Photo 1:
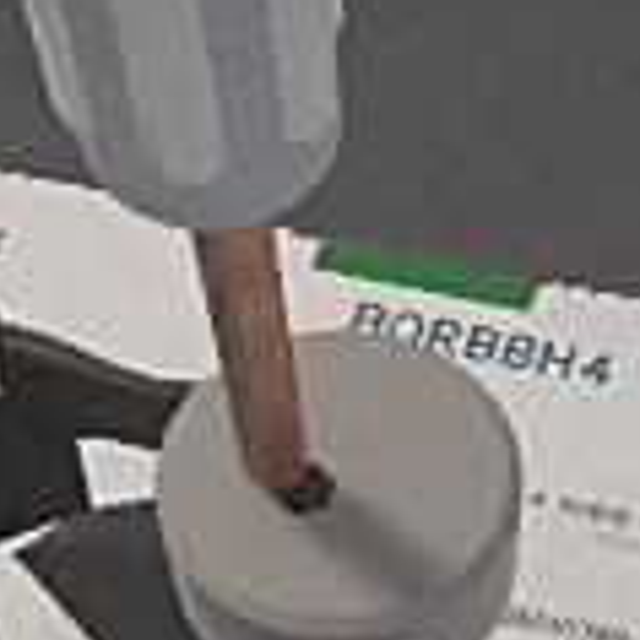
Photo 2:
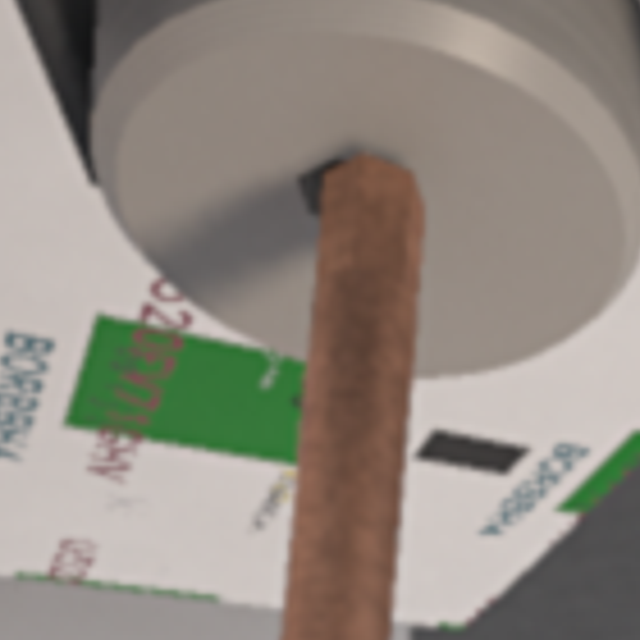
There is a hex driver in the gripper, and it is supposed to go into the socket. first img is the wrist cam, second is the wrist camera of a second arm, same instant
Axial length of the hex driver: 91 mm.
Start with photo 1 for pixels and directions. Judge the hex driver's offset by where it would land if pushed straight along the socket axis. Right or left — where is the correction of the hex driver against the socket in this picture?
Right
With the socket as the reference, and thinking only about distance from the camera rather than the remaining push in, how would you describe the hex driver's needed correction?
Closer to the camera
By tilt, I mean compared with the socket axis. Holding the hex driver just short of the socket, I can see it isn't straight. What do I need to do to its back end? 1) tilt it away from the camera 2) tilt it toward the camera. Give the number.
1
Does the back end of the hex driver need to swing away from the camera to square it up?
Yes
